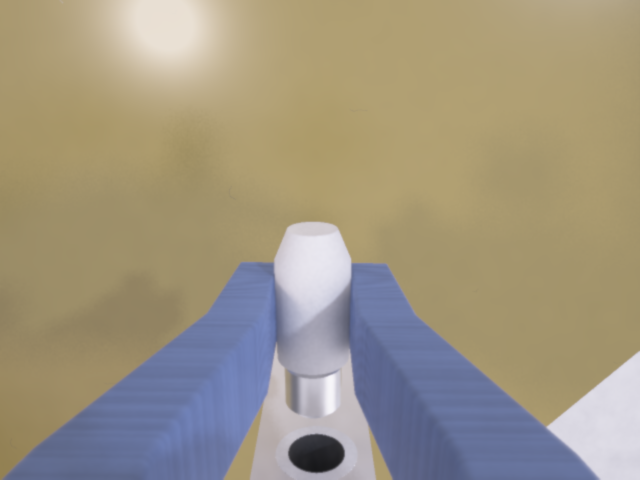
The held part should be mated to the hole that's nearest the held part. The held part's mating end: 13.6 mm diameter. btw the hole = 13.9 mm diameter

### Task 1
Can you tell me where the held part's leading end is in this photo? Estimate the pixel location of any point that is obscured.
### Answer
(313, 405)

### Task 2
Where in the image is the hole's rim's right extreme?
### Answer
(345, 452)

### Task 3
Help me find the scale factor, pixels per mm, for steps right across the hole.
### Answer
4.1

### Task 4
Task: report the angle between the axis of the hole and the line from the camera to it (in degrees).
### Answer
50°

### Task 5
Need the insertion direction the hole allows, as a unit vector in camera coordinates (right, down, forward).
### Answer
[-0.01, 0.96, 0.28]

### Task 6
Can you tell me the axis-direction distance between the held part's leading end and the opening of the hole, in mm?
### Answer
11.2 mm

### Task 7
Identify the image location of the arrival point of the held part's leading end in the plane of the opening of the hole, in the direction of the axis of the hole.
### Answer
(313, 444)

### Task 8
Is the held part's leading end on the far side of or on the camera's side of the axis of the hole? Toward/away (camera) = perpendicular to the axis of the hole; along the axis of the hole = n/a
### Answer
Far side

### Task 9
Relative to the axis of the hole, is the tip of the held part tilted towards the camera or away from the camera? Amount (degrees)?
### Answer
Away, 1°

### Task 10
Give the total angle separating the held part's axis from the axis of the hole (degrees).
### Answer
1°
